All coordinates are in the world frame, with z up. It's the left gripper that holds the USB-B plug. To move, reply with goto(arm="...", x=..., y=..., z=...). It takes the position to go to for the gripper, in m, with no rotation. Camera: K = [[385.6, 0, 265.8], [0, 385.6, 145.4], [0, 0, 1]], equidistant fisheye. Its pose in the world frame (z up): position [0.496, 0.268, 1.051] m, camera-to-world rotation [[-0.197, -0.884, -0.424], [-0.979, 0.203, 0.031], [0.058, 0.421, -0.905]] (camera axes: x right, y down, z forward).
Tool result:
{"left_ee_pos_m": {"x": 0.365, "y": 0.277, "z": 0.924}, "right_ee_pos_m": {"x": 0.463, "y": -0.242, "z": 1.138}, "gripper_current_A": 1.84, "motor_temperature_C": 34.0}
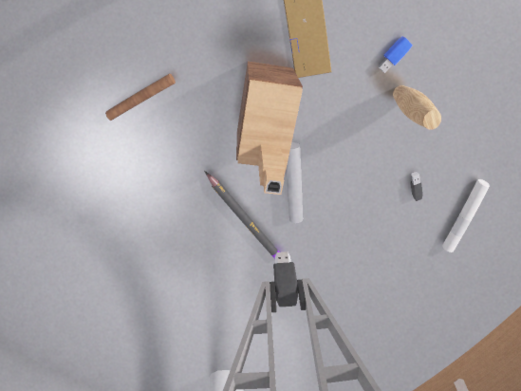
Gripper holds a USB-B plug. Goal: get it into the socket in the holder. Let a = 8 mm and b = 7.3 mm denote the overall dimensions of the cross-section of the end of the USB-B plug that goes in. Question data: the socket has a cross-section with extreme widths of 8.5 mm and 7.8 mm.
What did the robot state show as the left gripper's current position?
{"x": 0.365, "y": 0.277, "z": 0.924}

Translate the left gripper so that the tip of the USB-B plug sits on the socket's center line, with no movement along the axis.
goto(arm="left", x=0.363, y=0.276, z=0.924)
